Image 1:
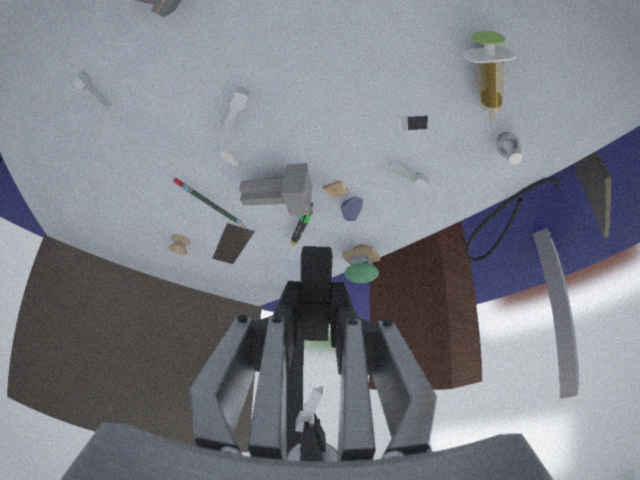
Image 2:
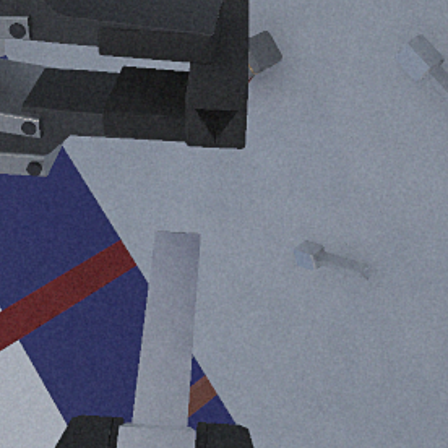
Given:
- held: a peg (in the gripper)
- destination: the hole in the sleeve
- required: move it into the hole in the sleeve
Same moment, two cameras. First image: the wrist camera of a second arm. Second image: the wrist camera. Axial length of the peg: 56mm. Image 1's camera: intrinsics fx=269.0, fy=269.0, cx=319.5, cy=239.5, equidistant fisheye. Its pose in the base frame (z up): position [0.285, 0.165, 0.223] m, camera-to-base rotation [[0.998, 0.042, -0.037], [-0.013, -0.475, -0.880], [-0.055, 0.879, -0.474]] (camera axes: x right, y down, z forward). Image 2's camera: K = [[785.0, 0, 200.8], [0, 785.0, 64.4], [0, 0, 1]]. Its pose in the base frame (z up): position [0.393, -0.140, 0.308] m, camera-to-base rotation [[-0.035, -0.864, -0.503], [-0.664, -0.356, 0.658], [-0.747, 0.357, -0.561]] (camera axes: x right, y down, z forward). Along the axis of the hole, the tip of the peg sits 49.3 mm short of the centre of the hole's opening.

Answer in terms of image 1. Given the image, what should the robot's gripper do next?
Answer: Swing the peg's tail end 14° right, pivoting on its tip. Shift the peg 4.9 mm left and 5.5 mm away from the camera. Then guide it straight in.
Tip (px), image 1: [319, 389]
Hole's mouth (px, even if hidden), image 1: [314, 334]
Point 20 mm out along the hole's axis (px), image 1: [314, 356]
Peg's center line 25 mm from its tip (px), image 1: [311, 407]
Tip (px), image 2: [178, 238]
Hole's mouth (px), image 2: [216, 121]
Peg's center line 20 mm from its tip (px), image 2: [169, 331]
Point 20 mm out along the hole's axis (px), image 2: [212, 168]
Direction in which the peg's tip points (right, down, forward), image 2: [0.06, -0.70, 0.71]
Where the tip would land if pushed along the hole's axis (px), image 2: [194, 104]
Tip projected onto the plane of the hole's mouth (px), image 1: [322, 339]
